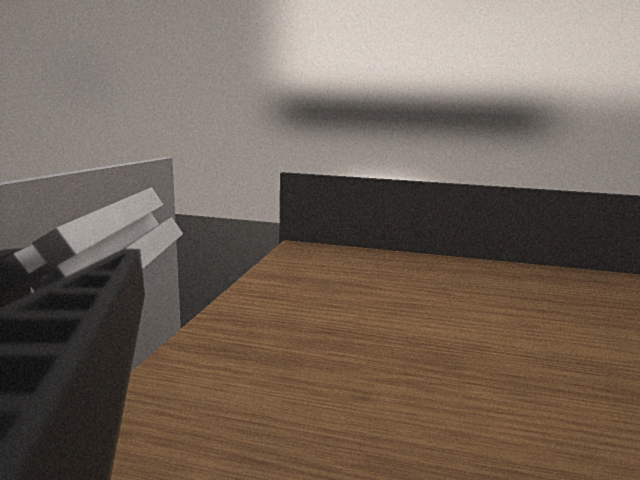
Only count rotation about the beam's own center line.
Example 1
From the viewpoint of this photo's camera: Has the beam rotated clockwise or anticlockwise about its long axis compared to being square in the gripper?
Anticlockwise
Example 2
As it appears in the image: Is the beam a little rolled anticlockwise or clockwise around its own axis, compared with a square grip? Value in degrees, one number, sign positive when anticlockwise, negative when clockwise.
+30
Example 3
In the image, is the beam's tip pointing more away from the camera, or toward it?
Away
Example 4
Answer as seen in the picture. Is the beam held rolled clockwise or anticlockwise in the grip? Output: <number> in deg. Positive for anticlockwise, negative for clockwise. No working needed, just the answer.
+30
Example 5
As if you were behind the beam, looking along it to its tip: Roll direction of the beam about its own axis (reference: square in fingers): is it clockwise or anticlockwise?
Anticlockwise
